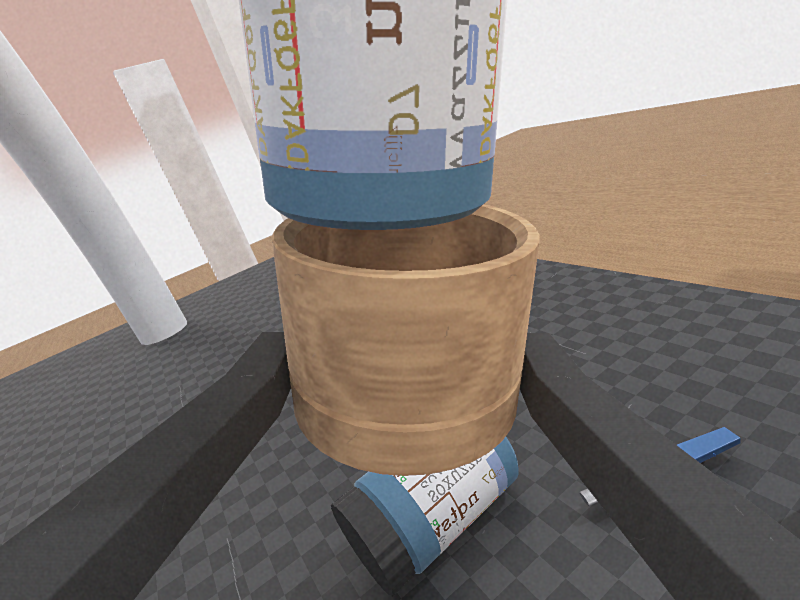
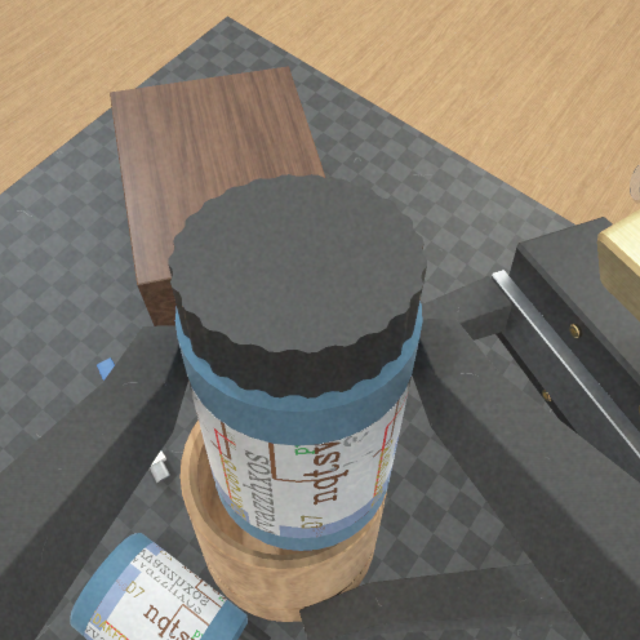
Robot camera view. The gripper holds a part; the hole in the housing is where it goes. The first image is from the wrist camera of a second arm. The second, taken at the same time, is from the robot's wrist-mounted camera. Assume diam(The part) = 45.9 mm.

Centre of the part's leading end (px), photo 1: (379, 200)
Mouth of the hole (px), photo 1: (405, 226)
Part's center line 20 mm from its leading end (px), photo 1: (376, 96)
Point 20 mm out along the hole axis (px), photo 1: (405, 130)
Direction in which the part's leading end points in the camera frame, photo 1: [0.00, 0.90, 0.43]
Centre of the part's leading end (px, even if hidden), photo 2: (301, 463)
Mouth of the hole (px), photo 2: (284, 460)
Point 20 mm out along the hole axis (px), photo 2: (281, 423)
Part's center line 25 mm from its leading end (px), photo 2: (300, 413)
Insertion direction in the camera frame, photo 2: [0.03, 0.69, 0.72]
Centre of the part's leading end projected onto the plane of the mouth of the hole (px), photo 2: (301, 475)
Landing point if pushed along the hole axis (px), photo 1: (379, 230)

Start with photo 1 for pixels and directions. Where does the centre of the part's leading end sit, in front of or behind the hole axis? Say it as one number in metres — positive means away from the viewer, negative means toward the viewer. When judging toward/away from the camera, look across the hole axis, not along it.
-0.003

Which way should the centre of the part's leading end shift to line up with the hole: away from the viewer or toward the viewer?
Away
